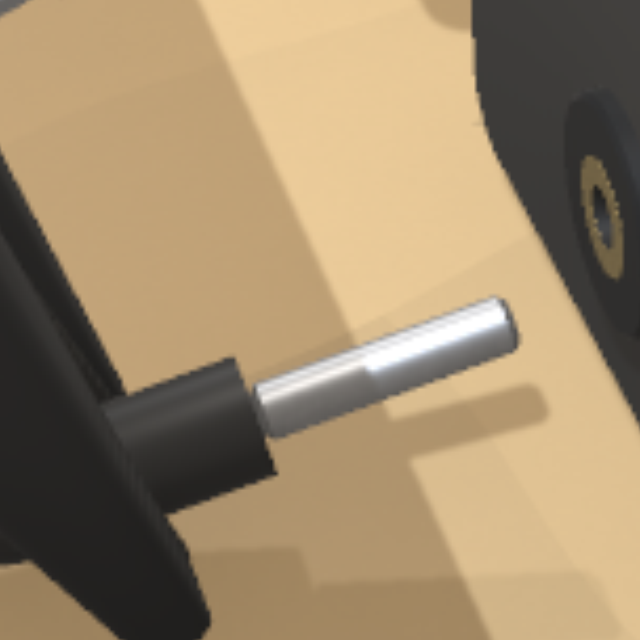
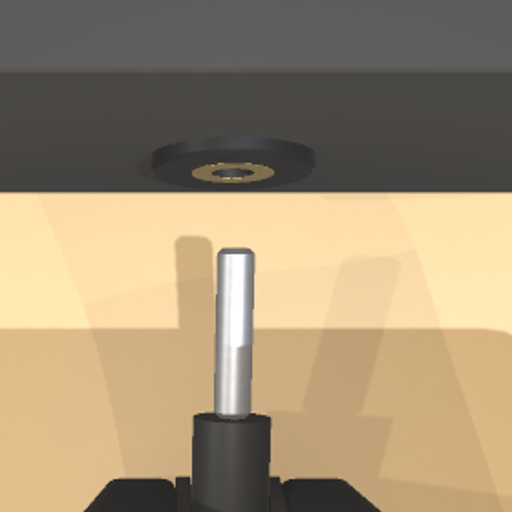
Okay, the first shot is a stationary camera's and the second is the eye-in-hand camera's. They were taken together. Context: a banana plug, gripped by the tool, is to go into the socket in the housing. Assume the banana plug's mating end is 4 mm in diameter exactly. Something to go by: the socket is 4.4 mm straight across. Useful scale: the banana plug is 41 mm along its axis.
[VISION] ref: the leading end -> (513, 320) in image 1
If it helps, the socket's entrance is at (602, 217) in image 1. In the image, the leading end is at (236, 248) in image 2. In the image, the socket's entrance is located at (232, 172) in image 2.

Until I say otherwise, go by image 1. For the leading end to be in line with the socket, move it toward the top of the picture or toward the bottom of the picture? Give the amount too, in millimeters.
5 mm up
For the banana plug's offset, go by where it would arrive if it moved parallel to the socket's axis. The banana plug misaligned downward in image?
Yes
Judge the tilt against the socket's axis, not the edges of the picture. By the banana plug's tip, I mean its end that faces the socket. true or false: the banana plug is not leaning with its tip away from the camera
true
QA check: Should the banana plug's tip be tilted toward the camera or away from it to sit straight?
The tip should be tilted 8° away from the camera.
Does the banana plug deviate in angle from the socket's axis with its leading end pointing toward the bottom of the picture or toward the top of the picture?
Up
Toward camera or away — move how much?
4 mm toward the camera.
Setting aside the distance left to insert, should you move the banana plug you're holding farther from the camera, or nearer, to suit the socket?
Nearer
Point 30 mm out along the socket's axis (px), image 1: (155, 316)
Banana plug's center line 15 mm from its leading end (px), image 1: (299, 399)
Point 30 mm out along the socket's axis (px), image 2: (234, 471)
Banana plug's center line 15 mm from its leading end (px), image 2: (232, 389)
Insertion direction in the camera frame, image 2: [0.00, -0.99, 0.10]
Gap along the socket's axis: 7 mm
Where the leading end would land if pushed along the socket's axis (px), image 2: (235, 187)
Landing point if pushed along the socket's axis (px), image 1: (606, 299)
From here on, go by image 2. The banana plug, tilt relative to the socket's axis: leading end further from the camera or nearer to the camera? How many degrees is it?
11° nearer
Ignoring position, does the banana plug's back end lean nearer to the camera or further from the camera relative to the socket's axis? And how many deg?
11° further
